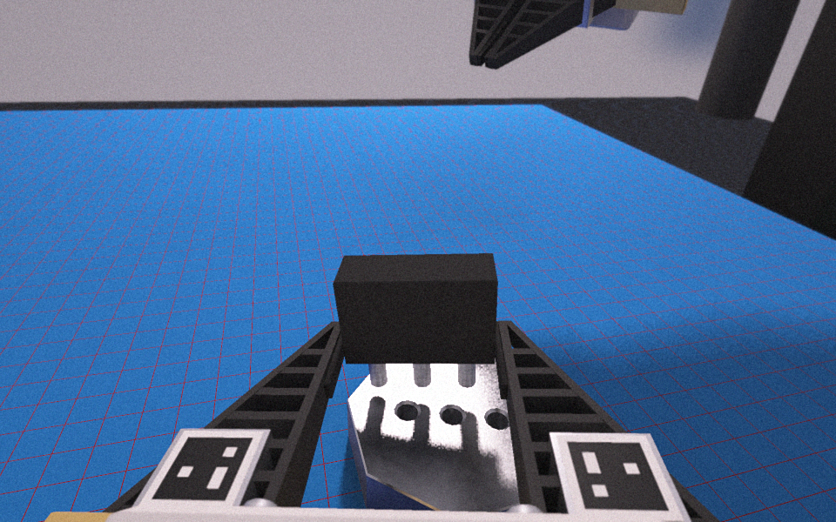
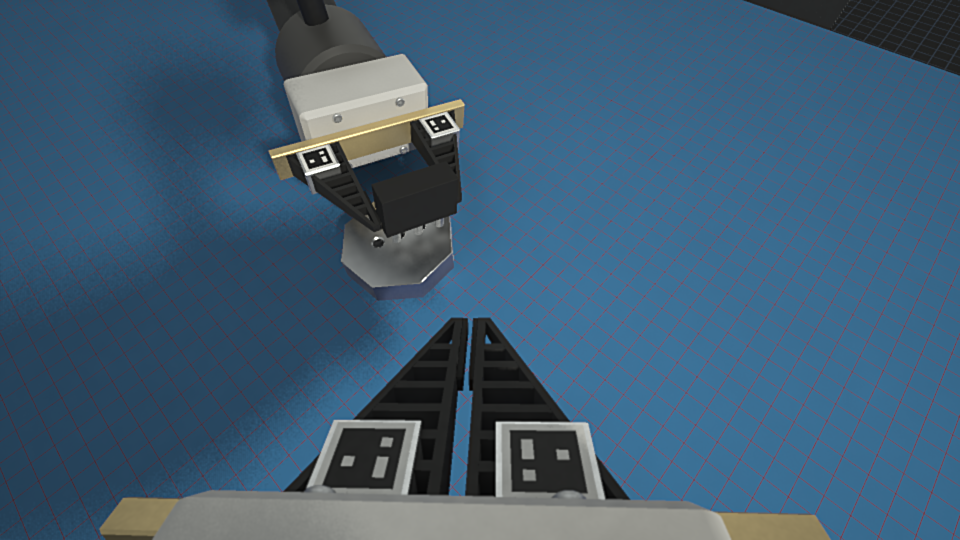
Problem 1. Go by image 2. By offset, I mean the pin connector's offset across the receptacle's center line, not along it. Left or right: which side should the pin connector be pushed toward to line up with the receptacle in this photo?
left
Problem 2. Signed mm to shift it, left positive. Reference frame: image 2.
10 mm
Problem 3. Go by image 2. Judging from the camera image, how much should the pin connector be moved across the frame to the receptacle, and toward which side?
10 mm toward the left
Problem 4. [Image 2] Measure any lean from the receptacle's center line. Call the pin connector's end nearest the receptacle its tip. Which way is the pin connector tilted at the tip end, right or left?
Left
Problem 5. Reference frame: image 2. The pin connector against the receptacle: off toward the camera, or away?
toward the camera
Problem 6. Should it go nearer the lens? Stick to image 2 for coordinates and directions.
No
